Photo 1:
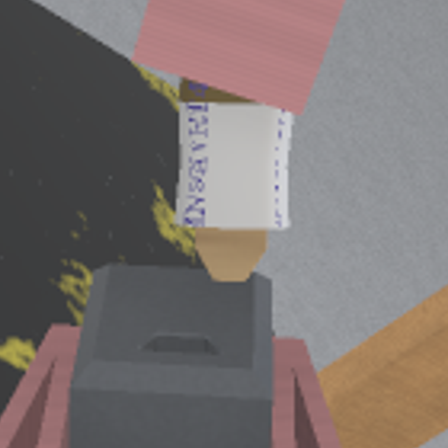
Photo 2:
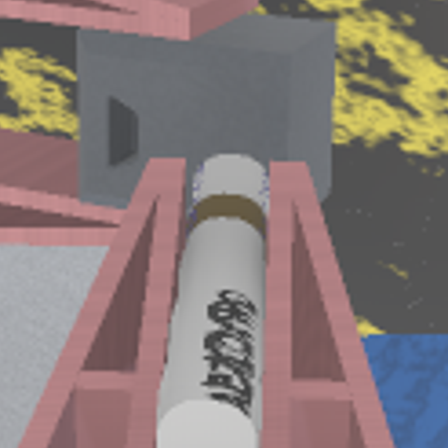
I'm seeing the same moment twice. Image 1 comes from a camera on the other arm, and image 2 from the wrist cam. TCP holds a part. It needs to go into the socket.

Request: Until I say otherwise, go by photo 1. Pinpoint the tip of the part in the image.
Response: (229, 280)
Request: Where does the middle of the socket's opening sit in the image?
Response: (181, 342)
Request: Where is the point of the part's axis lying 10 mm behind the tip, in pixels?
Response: (233, 180)
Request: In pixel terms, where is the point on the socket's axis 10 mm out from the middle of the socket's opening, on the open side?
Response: (185, 247)
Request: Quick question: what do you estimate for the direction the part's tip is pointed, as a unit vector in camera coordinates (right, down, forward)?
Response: [-0.02, 0.99, 0.17]
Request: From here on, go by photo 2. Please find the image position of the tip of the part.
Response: (232, 193)
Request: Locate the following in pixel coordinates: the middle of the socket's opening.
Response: (122, 134)
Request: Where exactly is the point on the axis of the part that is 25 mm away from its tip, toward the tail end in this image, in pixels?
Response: (223, 283)
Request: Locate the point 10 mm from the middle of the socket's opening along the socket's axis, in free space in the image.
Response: (78, 162)
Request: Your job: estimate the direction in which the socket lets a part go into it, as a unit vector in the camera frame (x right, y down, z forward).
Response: [0.42, -0.28, 0.86]
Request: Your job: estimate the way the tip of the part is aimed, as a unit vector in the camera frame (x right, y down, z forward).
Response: [0.09, -0.29, 0.95]
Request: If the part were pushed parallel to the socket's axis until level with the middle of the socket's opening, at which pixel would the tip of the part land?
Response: (233, 191)
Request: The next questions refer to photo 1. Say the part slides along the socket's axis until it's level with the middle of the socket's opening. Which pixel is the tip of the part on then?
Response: (229, 283)
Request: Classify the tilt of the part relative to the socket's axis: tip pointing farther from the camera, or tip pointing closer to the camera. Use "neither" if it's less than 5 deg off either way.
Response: Closer
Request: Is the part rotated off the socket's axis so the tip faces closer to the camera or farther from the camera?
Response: Closer
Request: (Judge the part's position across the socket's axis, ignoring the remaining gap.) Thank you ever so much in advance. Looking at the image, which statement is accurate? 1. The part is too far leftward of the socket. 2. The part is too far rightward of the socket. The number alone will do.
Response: 2
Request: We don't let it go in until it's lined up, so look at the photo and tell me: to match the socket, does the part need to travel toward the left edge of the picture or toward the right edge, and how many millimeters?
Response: Toward the left edge, 4.4 mm
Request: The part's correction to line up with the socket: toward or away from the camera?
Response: Toward
